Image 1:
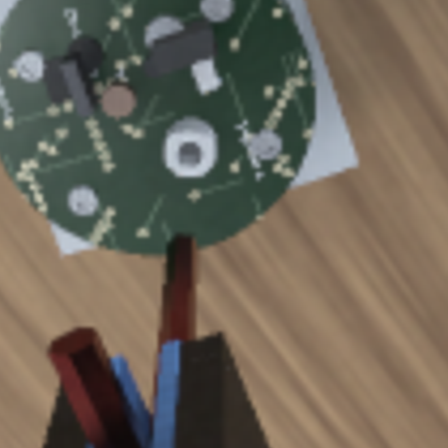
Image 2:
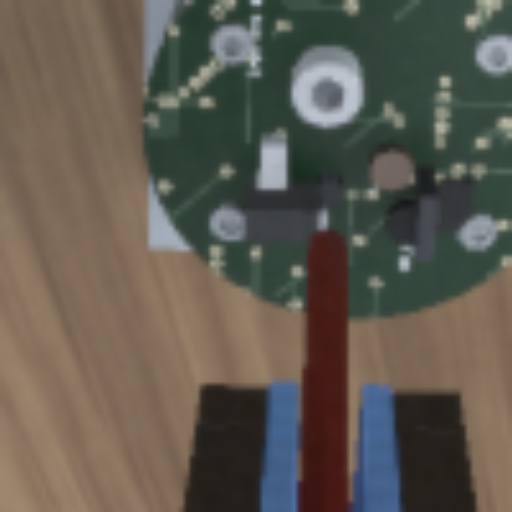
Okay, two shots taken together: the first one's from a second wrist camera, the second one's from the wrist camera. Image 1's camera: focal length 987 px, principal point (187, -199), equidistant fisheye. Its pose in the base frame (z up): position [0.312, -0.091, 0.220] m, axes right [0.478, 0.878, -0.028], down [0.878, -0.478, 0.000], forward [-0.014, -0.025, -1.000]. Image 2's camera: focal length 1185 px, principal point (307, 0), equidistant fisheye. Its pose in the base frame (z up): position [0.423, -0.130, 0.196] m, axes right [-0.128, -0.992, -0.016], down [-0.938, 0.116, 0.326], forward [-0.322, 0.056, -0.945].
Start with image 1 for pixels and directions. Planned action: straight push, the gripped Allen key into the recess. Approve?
Yes. It's lined up and straight, so push it straight in.
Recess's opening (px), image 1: (189, 154)
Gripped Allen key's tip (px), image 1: (182, 245)
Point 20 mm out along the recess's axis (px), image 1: (186, 198)
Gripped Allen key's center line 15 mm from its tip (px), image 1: (179, 296)
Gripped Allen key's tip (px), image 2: (327, 244)
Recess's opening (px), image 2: (327, 95)
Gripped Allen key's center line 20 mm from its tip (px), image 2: (325, 364)
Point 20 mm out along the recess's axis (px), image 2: (328, 167)
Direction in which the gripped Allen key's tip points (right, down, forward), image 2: [0.02, -0.32, 0.95]
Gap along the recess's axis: 37 mm
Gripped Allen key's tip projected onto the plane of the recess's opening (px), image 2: (327, 95)
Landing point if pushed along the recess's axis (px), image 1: (189, 154)
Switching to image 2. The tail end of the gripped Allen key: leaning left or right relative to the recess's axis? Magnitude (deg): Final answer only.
0.4° left
